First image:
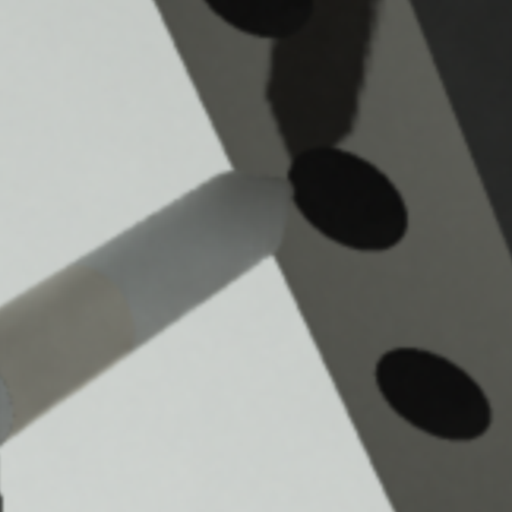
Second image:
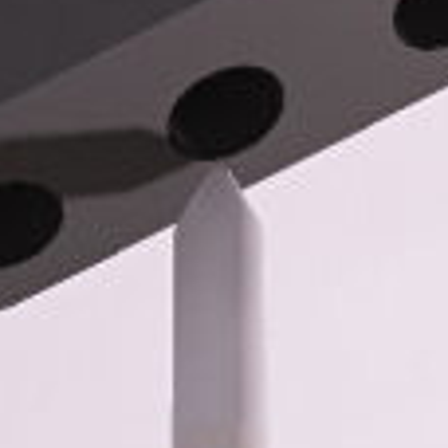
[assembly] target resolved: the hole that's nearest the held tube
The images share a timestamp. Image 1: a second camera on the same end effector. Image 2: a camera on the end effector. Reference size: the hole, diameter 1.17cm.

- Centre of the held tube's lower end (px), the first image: [283, 189]
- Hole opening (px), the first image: [346, 200]
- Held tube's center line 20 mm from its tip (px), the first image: [161, 269]
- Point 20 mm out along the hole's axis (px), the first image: [233, 351]
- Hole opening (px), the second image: [226, 114]
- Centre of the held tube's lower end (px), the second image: [218, 173]
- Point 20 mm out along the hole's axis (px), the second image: [308, 275]
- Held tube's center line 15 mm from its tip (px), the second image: [220, 301]
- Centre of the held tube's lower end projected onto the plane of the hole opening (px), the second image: [209, 155]
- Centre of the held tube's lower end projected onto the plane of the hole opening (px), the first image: [296, 172]

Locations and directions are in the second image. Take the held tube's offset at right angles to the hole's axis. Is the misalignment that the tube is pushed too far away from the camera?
Yes

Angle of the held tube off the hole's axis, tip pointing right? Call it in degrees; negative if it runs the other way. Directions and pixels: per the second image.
19

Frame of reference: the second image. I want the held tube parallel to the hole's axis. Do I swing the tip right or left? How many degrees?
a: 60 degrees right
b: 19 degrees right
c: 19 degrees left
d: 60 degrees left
c

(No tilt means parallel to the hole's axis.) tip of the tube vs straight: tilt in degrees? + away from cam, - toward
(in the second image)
+6°

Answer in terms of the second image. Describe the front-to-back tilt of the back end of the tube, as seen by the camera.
Leaning toward the camera
